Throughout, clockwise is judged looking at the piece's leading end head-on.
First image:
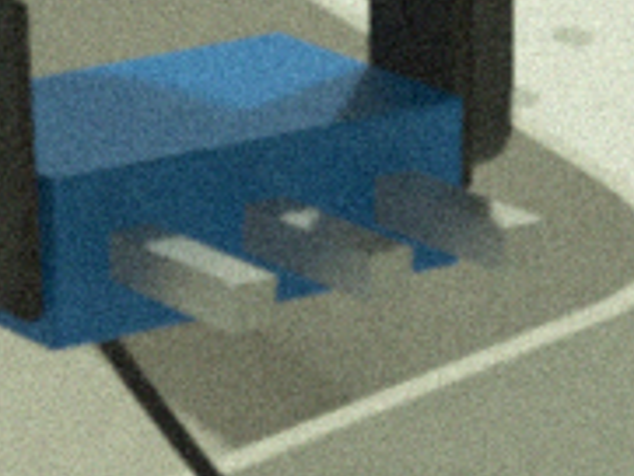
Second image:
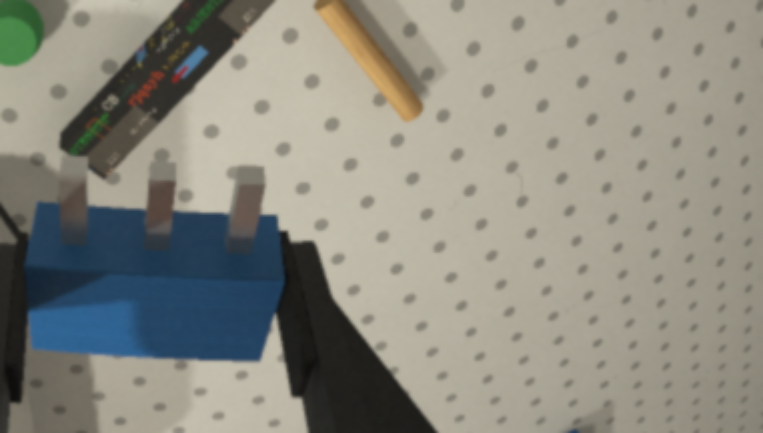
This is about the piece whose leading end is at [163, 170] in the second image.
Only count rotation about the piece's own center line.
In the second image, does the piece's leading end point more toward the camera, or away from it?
toward

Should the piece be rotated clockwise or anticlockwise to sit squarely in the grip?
anticlockwise
